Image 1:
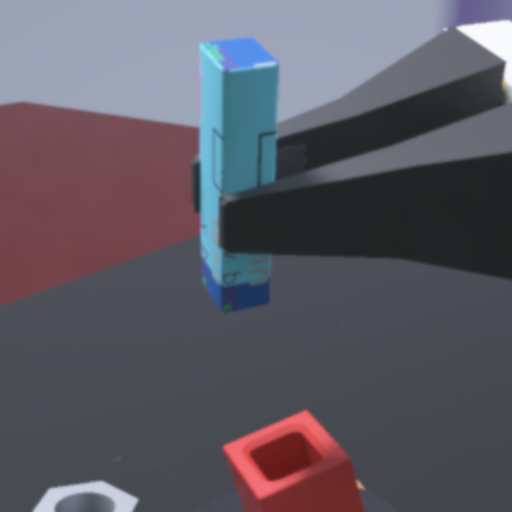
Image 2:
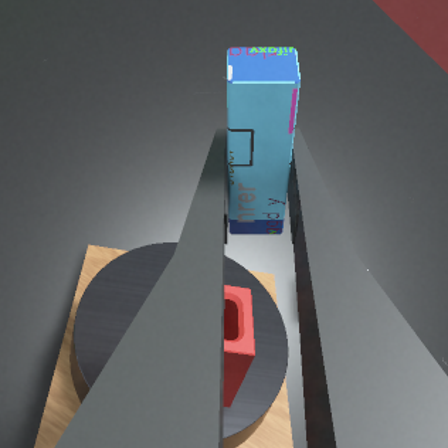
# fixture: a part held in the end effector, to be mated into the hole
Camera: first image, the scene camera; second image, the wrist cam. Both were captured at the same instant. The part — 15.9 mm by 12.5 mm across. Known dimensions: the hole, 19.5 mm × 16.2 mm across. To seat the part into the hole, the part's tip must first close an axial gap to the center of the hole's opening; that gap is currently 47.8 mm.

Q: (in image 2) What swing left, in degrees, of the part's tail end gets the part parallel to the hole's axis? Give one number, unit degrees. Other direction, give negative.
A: -10.5

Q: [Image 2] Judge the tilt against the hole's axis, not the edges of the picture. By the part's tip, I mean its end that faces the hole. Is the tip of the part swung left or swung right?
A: It's swung right.

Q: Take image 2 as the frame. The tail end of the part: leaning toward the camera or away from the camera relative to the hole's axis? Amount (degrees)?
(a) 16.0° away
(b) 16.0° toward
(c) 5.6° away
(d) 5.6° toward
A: b

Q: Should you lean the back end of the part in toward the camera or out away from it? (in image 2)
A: away

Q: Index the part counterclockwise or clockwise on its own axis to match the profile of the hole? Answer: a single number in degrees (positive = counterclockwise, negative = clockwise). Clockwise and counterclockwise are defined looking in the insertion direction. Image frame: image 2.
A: 0.0

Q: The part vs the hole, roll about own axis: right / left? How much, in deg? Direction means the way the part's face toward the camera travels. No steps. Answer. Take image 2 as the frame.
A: 0.0°

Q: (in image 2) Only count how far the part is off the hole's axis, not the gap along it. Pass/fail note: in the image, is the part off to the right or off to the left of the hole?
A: Off to the right
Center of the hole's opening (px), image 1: (283, 451)
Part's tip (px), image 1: (235, 291)
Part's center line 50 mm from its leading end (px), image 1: (238, 98)
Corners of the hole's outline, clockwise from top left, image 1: (244, 447), (297, 424), (325, 456), (269, 480)
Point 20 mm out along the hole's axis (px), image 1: (265, 389)
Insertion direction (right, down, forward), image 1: [0.25, 0.84, 0.48]
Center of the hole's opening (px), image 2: (212, 313)
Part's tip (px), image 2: (255, 216)
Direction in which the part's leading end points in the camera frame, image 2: [0.00, 0.72, 0.69]
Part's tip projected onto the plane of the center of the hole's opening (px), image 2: (216, 314)
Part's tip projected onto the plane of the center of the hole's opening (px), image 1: (282, 448)

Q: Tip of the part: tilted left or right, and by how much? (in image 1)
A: Left by 14.5°

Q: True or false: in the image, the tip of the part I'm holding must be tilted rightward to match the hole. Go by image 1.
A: True
